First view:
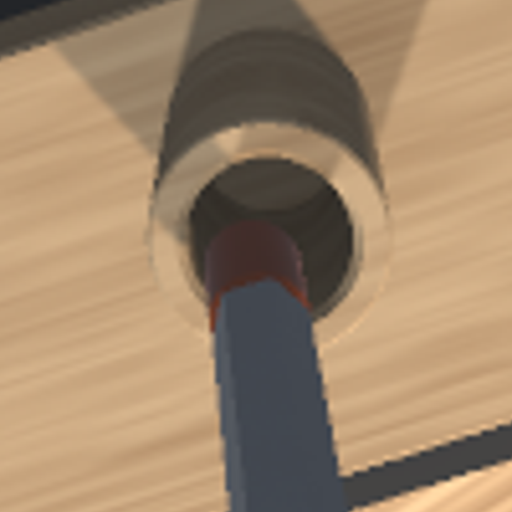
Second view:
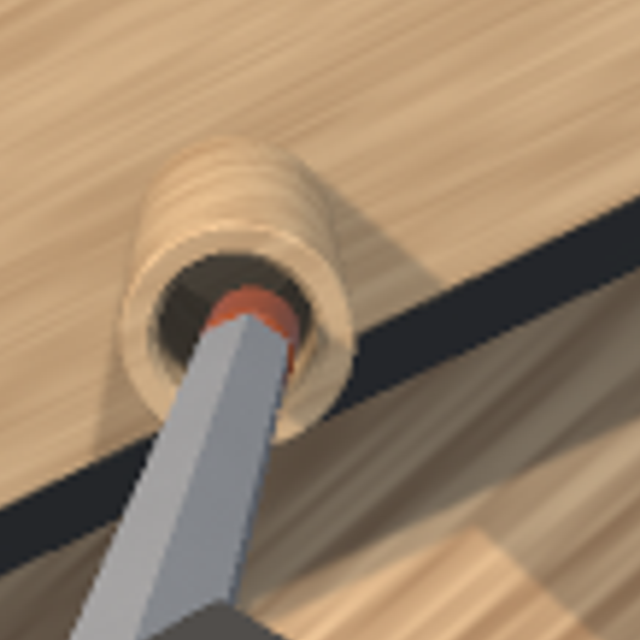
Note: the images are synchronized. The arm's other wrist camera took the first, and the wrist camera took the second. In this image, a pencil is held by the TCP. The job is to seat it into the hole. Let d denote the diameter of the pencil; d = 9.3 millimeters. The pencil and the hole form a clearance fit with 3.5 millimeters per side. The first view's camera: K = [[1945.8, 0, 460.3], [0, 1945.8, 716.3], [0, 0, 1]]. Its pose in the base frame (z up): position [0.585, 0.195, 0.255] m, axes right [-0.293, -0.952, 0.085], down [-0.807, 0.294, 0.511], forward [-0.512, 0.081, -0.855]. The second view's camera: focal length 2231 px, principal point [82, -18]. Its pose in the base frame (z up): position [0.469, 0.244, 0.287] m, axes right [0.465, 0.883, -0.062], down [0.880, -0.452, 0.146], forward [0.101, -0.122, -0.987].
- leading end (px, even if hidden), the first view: [251, 261]
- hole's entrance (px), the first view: [270, 243]
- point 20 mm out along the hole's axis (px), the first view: [270, 312]
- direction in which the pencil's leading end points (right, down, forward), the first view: [-0.14, -0.60, 0.79]
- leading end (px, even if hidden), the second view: [253, 332]
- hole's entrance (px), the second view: [237, 339]
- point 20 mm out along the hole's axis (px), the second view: [238, 405]
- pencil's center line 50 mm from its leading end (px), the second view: [211, 460]
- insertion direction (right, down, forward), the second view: [0.06, -0.15, 0.99]
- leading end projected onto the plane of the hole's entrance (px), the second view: [253, 326]
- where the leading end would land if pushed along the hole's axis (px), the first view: [251, 255]

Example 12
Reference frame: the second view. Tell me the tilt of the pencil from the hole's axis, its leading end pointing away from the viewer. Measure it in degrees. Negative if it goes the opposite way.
+6

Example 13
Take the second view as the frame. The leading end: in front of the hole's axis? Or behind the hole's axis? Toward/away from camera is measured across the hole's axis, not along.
in front

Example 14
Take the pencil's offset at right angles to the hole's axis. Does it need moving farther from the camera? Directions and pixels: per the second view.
Yes.

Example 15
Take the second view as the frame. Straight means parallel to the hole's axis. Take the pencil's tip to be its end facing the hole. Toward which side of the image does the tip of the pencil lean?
Right

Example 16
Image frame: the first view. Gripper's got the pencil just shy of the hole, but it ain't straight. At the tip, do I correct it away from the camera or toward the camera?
Away

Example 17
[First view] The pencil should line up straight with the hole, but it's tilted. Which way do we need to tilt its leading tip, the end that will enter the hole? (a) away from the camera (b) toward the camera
a
